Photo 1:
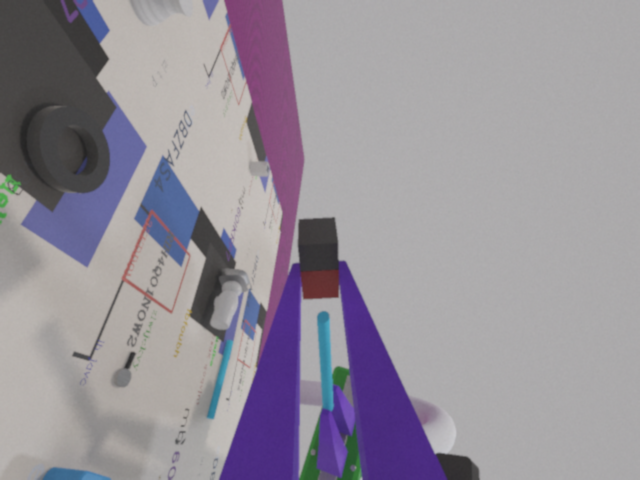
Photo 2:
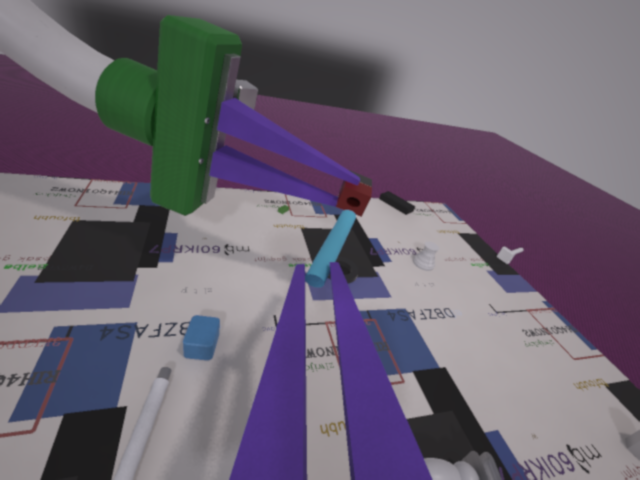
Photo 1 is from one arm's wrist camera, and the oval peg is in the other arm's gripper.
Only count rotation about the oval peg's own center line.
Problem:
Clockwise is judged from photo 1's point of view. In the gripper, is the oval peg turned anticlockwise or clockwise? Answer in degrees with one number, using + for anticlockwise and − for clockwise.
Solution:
13
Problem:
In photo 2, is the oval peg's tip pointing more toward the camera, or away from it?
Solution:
Away
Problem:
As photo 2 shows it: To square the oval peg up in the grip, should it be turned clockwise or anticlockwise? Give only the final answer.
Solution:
Anticlockwise
